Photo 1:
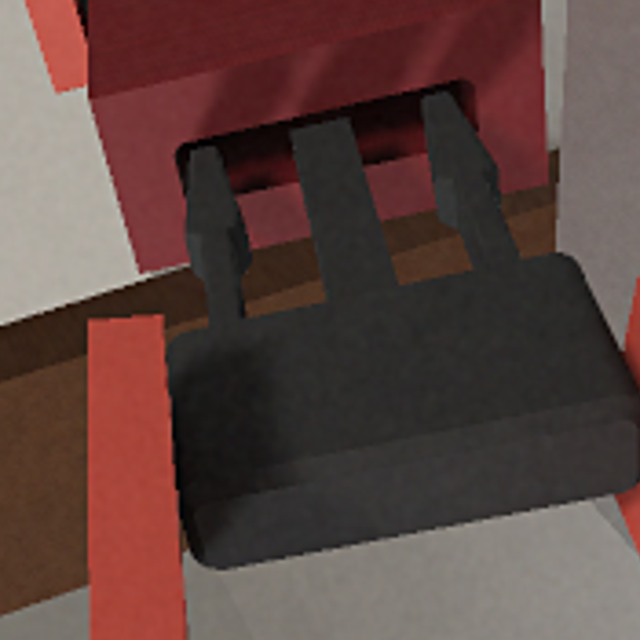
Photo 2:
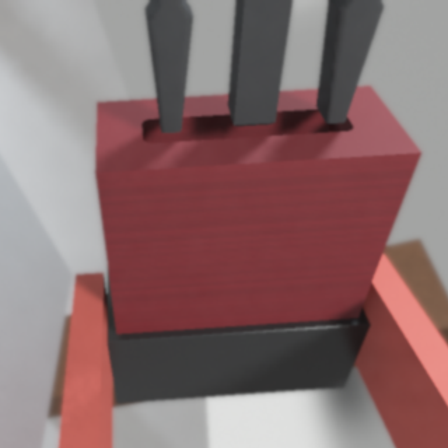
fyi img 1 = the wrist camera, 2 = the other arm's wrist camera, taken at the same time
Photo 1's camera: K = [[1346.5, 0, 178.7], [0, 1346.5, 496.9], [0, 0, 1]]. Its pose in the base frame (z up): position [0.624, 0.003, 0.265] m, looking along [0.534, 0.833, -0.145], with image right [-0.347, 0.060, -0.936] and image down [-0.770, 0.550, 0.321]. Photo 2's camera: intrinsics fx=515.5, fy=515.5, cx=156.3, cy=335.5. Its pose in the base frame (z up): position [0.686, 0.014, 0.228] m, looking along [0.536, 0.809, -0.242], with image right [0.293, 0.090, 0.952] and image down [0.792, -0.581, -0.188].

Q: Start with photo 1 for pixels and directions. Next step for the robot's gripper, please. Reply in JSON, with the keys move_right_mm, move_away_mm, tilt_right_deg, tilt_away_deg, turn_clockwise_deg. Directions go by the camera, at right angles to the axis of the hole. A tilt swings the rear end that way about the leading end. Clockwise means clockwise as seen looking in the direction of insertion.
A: {"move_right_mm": 0.4, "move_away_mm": 0.3, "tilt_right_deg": 0, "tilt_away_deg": 0, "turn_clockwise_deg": 0}
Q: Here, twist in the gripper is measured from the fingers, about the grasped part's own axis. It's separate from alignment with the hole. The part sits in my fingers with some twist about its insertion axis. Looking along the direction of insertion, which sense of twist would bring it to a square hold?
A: Clockwise
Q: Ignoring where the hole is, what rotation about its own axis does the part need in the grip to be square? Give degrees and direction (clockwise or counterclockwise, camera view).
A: 9° clockwise
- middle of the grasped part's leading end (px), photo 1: (322, 147)
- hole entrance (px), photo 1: (326, 143)
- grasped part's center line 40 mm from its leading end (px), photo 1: (406, 466)
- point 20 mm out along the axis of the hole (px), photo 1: (362, 277)
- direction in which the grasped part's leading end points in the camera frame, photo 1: [-0.05, -0.68, 0.73]
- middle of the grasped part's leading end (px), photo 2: (250, 117)
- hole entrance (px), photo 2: (245, 125)
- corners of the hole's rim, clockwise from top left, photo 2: (140, 119), (341, 107), (356, 130), (143, 143)
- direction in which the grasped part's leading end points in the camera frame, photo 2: [0.03, 0.65, 0.76]
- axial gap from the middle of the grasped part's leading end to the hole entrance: 1.0 mm
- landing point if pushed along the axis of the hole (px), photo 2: (249, 126)
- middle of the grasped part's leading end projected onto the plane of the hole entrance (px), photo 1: (321, 141)
